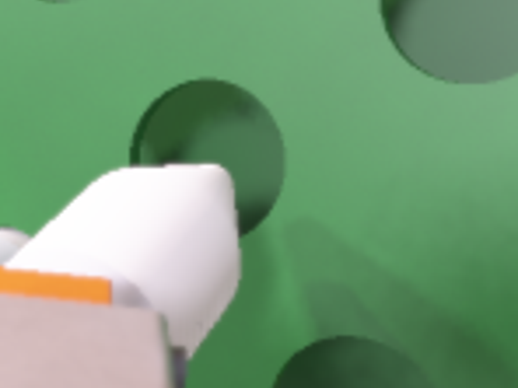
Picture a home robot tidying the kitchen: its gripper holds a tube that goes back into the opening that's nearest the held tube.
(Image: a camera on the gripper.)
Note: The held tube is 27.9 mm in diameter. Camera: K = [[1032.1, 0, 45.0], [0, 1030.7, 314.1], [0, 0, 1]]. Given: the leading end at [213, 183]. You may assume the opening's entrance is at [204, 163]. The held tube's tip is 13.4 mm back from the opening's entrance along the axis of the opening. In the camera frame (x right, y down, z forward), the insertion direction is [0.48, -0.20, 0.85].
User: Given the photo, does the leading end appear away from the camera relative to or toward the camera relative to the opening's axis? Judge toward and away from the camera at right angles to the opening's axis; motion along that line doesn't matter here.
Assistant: Toward
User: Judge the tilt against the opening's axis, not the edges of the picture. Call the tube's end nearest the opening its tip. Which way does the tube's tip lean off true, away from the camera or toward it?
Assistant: Toward
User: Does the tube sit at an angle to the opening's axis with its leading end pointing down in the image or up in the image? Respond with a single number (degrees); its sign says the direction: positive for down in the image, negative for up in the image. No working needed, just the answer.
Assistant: -18
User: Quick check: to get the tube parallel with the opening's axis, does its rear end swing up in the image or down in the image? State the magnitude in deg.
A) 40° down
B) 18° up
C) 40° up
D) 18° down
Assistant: B
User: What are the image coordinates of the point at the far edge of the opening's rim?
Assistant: [130, 180]
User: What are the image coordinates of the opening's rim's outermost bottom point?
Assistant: [221, 244]
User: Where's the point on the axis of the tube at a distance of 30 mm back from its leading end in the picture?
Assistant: [140, 267]
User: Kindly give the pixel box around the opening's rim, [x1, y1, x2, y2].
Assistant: [129, 79, 285, 244]
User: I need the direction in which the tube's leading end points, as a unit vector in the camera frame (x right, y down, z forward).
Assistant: [0.48, -0.51, 0.71]
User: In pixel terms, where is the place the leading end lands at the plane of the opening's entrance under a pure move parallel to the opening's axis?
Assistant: [239, 177]
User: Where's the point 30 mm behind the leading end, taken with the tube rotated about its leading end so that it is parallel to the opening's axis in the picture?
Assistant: [143, 201]
